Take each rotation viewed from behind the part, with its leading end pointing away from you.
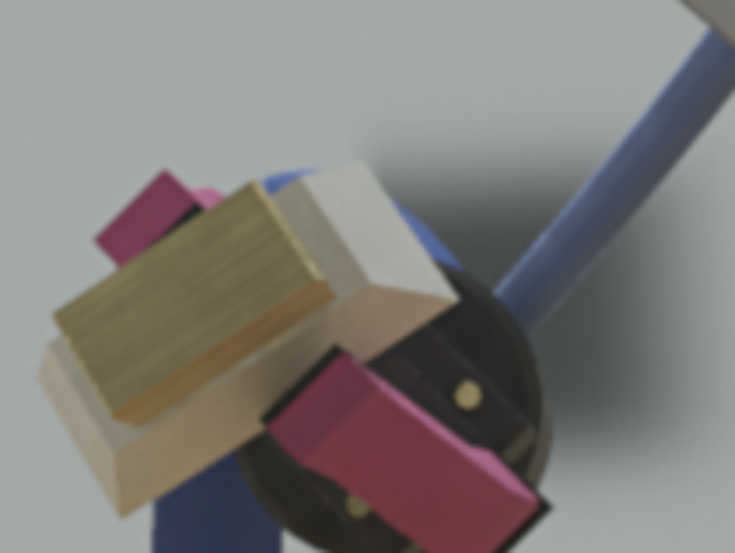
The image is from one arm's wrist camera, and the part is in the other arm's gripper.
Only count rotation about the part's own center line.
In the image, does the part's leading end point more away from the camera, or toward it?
Toward

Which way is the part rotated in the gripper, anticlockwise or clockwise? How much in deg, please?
11 deg anticlockwise
